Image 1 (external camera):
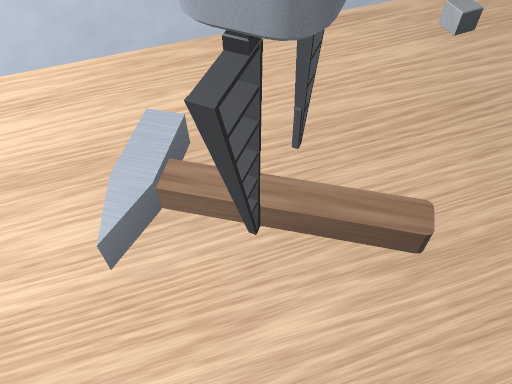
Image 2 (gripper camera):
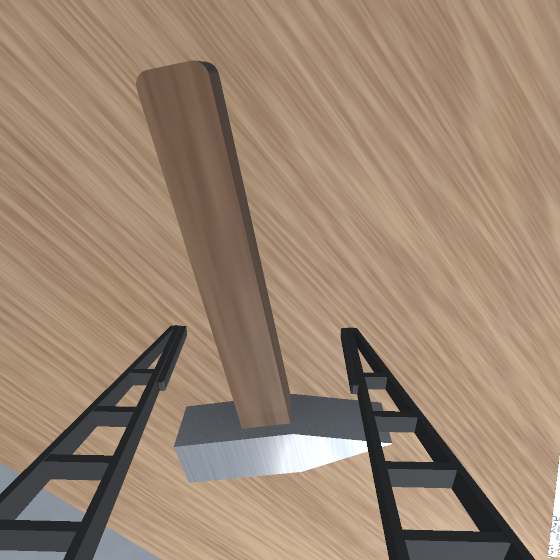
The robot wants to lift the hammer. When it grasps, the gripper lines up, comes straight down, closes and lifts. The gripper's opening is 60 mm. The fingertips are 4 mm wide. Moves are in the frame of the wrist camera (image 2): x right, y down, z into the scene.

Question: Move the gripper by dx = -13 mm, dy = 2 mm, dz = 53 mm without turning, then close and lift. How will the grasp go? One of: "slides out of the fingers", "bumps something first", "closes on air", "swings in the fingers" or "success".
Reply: swings in the fingers

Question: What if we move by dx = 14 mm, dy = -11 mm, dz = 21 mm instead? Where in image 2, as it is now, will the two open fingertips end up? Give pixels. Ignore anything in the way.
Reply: [229, 298] and [365, 300]

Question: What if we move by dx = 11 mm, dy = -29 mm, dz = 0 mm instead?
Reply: [214, 257] and [368, 258]

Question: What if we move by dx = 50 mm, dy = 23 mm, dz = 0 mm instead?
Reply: [315, 389] and [470, 392]

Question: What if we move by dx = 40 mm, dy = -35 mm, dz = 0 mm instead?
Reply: [288, 240] and [442, 241]
